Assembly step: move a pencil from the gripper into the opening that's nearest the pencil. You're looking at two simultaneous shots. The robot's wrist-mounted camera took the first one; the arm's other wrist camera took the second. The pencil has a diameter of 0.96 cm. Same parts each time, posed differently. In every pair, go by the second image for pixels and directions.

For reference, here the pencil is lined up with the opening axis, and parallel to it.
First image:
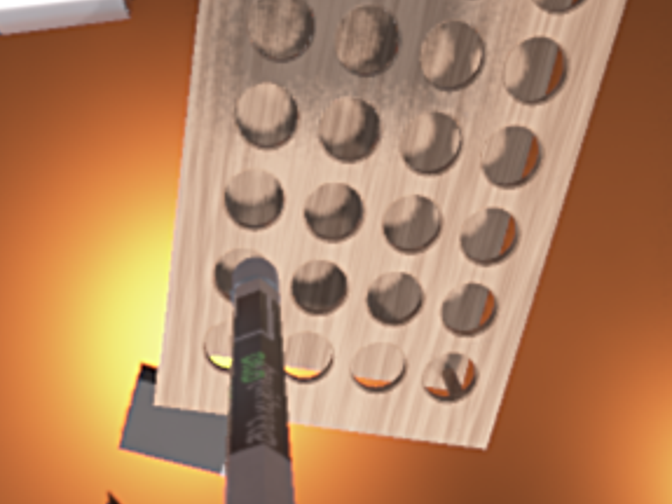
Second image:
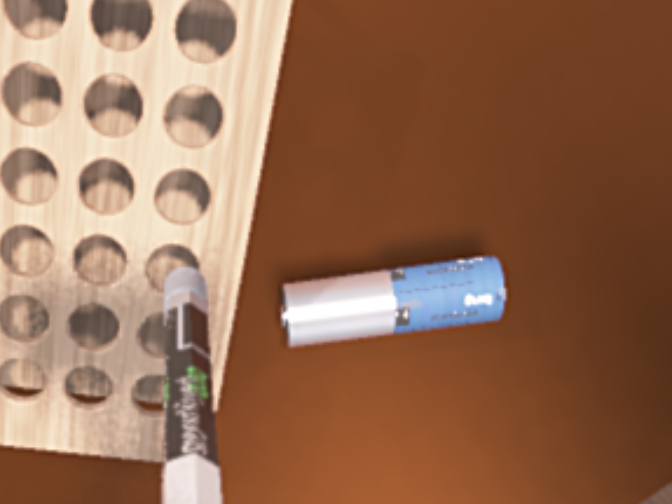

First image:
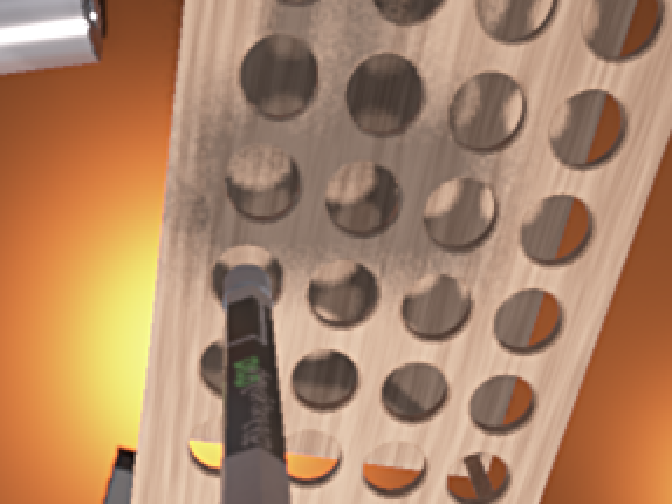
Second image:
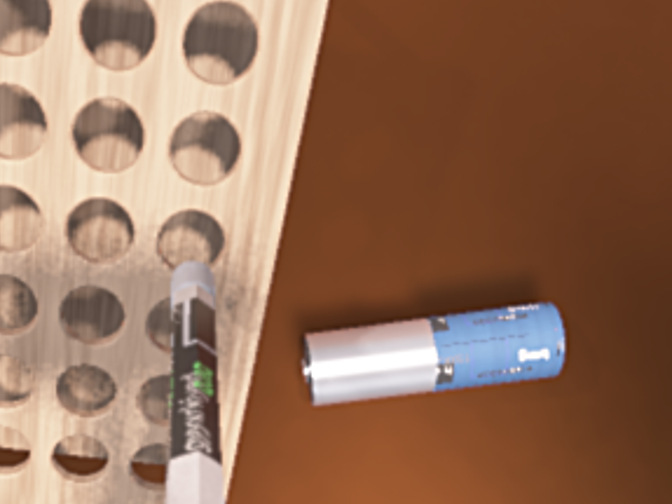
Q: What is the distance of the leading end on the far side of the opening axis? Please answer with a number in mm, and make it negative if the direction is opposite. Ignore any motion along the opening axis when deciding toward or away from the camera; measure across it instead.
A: 3.6
